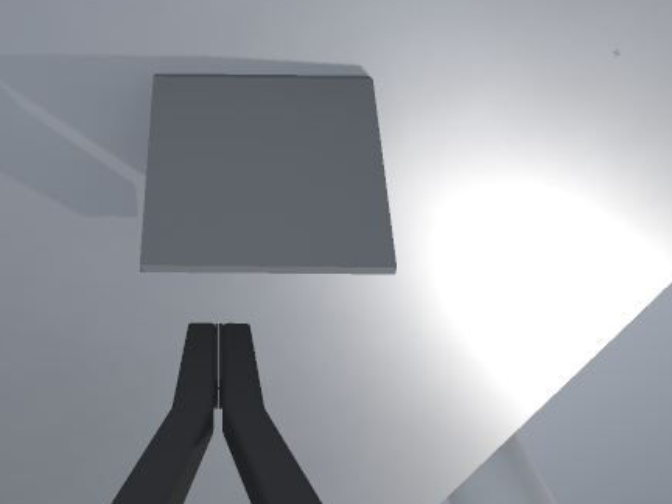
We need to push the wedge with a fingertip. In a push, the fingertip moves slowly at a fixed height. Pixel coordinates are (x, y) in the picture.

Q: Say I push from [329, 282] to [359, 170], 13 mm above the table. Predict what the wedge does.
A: It slides, and turns counterclockwise by about 30° (seen from above).

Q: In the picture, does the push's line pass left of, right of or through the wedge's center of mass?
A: Right of it

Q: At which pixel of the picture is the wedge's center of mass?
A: [262, 172]
